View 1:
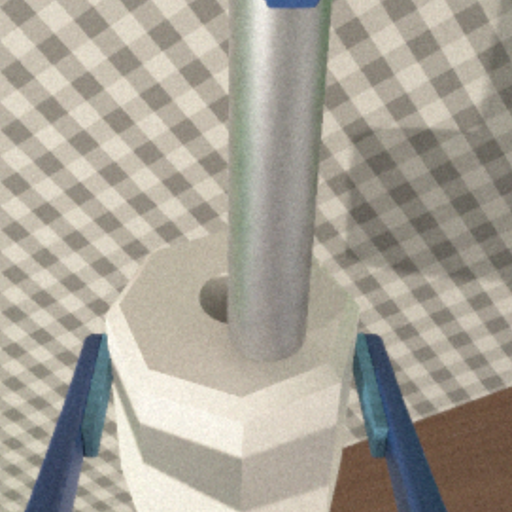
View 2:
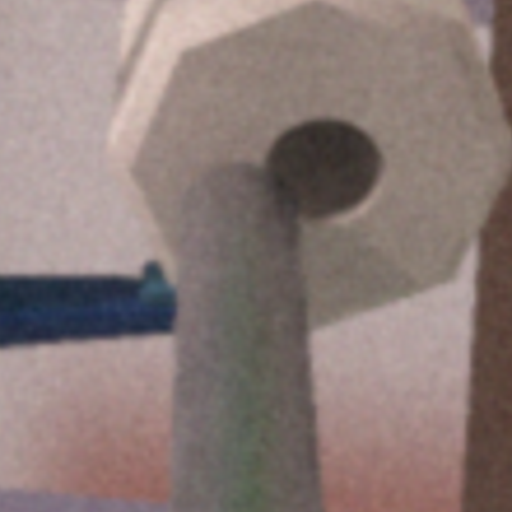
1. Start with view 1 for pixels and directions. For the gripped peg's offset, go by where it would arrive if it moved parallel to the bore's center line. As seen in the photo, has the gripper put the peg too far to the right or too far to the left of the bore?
It has put it too far to the right.
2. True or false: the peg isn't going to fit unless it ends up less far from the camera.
False
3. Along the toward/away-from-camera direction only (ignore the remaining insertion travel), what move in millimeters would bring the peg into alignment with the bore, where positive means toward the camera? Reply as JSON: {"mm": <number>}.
{"mm": -9}
